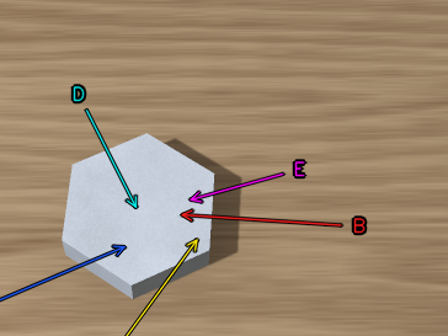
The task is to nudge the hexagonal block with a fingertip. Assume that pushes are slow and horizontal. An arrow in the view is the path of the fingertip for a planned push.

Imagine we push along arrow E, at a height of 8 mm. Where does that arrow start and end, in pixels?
From (283, 174) to (190, 199)

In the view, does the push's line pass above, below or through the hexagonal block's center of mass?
Through it

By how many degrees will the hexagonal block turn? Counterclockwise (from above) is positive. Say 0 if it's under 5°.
0
